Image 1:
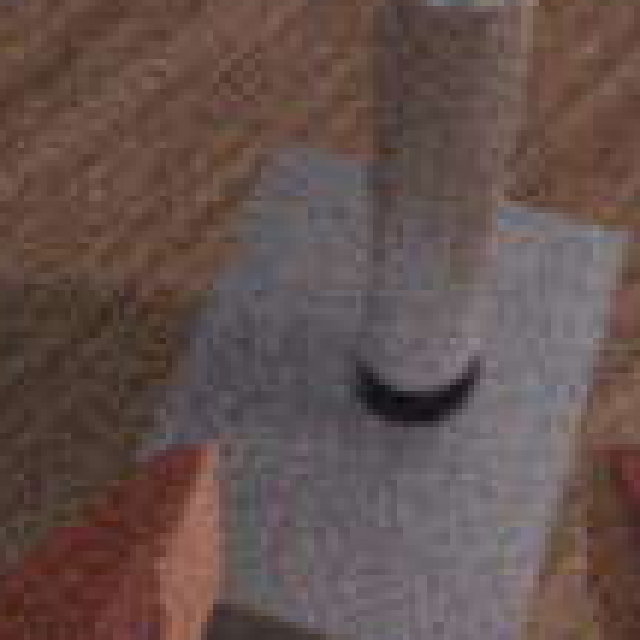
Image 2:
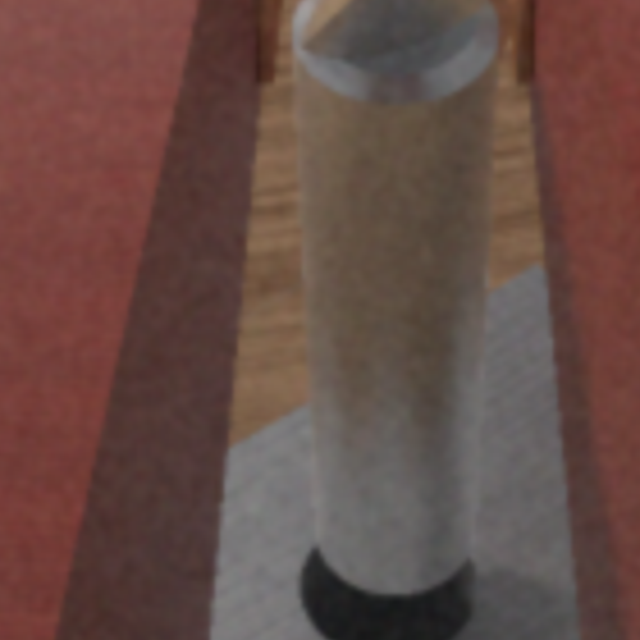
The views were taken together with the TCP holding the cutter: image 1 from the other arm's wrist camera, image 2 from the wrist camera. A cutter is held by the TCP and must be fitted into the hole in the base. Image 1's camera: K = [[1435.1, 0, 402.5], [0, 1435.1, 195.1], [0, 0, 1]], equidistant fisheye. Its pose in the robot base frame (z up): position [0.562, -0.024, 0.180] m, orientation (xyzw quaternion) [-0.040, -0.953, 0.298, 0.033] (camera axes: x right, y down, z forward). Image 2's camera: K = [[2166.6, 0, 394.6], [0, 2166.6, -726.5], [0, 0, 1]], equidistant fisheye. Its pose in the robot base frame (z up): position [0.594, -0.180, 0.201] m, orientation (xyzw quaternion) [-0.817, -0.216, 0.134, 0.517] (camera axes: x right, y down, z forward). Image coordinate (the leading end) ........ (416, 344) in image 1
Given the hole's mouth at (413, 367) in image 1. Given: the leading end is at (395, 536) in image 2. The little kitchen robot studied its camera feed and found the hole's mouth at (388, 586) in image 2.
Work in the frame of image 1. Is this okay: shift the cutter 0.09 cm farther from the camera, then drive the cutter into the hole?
Yes. It's already straight, so go ahead.
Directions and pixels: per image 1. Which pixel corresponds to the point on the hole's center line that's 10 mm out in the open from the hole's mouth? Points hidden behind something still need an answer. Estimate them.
(418, 323)
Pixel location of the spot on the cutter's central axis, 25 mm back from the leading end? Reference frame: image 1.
(430, 212)
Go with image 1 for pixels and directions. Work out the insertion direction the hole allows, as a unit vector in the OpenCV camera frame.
[-0.04, 0.57, 0.82]
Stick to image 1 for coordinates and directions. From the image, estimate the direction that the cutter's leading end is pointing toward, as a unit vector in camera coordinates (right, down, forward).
[-0.04, 0.57, 0.82]
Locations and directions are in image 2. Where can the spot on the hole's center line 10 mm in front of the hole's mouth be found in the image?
(389, 525)
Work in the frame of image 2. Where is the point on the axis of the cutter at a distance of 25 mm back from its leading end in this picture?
(395, 361)
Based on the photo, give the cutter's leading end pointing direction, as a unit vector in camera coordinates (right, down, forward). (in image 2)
[0.00, 0.90, 0.43]
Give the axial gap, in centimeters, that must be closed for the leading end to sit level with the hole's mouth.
0.70 cm
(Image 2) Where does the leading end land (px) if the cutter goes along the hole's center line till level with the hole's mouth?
(395, 578)
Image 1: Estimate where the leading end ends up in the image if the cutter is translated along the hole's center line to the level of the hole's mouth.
(413, 374)
